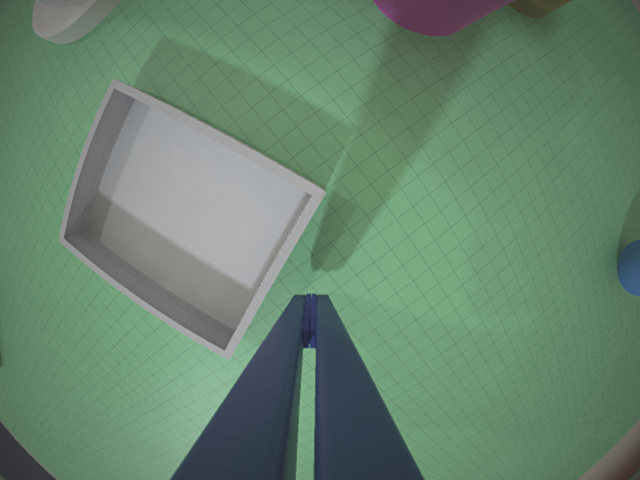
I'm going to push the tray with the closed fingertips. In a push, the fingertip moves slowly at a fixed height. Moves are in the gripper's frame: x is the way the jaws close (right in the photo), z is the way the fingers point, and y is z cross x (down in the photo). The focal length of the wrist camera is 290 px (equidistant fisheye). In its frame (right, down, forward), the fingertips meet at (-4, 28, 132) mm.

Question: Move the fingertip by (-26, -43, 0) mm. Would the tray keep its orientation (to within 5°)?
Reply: No.

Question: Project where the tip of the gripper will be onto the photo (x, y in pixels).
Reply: (251, 208)

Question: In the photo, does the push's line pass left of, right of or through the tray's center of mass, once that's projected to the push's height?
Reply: Right of it
